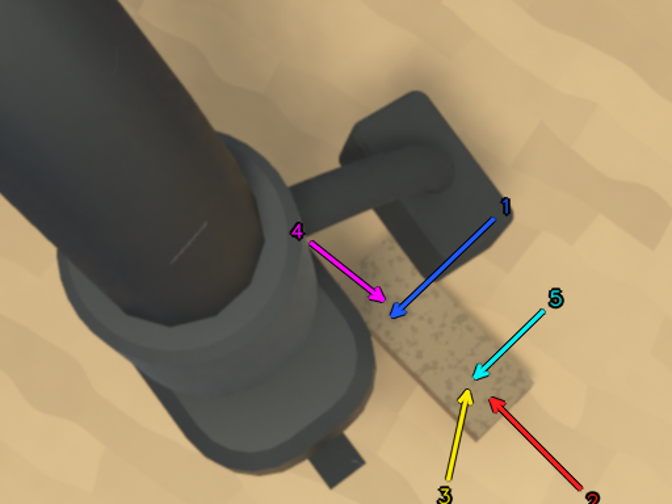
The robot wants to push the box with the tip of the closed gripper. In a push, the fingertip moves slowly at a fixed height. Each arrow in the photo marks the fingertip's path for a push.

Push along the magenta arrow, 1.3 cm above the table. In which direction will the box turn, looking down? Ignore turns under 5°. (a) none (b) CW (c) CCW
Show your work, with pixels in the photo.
The push goes from (311, 243) to (382, 299).
In the photo, it goes mostly right.
The center of mass is at (432, 339).
The push's line passes through the center of mass.
Pushing right, through the center of mass, slides it with almost no turn.
Answer: a
